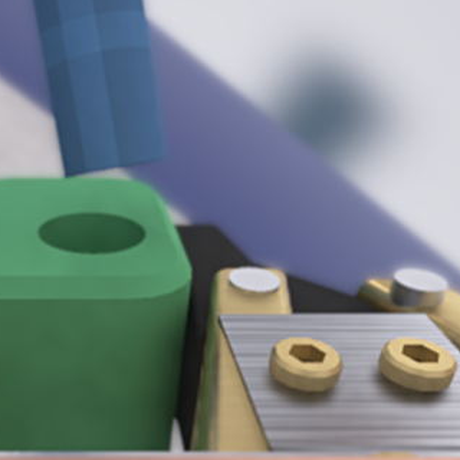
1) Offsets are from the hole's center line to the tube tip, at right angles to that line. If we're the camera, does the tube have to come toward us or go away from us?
toward us

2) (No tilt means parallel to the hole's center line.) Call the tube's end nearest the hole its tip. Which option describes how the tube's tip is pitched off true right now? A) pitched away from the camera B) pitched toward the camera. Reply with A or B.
B

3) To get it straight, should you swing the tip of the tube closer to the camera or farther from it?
farther

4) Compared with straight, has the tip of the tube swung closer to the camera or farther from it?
closer

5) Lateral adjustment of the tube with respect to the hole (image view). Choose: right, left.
Left

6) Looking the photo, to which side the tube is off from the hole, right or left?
Right

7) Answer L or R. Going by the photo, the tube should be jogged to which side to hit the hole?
L

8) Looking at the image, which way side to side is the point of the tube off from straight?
Right

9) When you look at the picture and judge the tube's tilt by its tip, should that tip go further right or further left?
The tip should go further left.
